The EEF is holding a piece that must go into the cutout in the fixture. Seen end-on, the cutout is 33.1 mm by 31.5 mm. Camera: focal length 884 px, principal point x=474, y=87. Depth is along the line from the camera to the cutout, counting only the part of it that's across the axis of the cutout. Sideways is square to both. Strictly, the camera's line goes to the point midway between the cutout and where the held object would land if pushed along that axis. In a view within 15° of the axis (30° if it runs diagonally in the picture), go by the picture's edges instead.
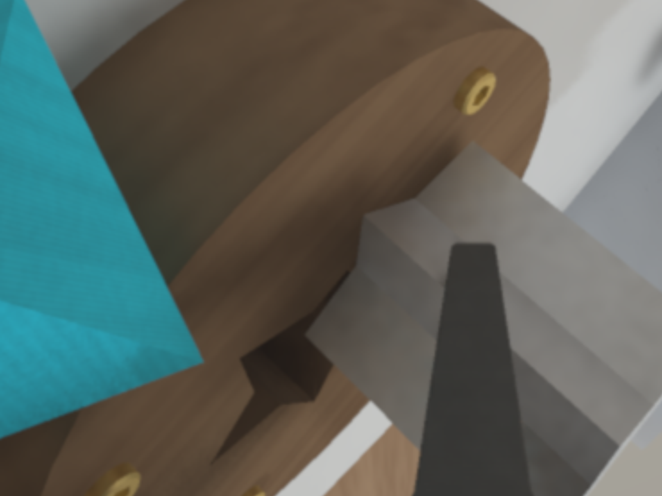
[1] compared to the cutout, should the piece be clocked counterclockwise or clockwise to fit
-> counterclockwise
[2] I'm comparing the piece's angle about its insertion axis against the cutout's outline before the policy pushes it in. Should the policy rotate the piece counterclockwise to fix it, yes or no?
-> Yes.
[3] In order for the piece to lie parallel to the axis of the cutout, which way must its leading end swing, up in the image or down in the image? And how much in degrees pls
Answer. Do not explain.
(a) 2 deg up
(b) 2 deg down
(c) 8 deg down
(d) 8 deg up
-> b
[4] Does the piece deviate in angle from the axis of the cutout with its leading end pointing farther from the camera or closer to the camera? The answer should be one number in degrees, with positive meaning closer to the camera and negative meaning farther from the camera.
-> -1
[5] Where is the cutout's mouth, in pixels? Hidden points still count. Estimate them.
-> x=313, y=347
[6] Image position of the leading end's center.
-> x=401, y=243
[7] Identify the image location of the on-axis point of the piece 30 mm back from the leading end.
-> x=592, y=414
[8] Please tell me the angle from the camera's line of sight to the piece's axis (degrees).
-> 71 deg
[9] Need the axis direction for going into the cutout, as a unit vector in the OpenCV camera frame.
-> [-0.76, -0.55, 0.34]
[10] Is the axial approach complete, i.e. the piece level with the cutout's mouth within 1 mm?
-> Yes
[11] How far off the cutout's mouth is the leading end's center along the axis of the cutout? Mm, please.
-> 1 mm
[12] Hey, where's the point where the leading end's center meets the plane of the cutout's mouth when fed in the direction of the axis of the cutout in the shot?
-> x=396, y=239
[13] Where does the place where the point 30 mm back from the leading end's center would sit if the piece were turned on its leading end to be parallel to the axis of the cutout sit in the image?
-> x=598, y=406
